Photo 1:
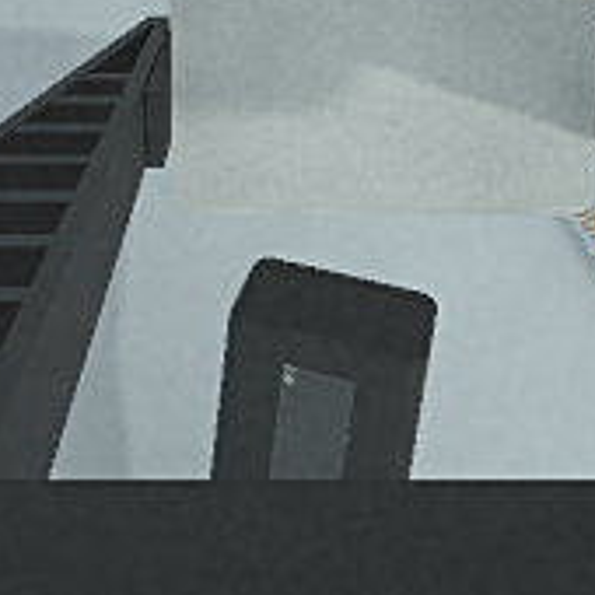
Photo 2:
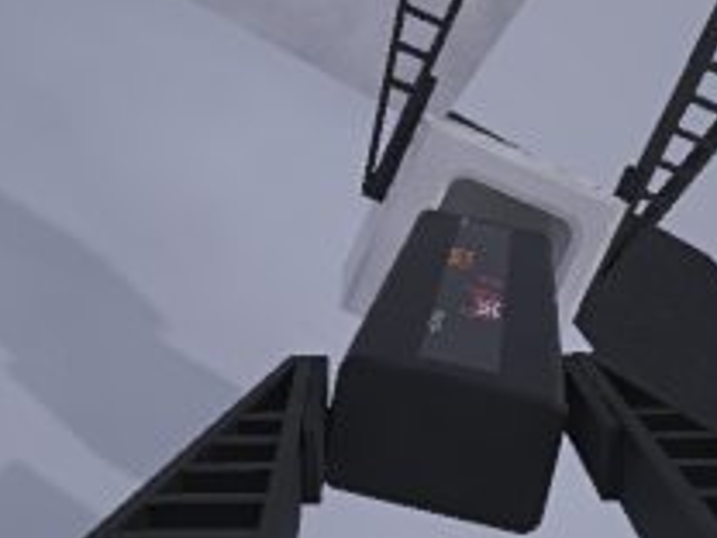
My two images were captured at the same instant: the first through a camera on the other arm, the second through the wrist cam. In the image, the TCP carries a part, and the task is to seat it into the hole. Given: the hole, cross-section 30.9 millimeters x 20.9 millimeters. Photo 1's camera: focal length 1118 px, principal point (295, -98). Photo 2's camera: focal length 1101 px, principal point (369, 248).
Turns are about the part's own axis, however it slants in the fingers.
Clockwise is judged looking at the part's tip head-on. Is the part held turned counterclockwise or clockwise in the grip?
Counterclockwise
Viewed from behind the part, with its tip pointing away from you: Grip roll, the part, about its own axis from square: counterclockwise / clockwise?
Clockwise
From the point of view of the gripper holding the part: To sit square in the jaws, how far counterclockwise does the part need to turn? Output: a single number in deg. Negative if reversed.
+11.4
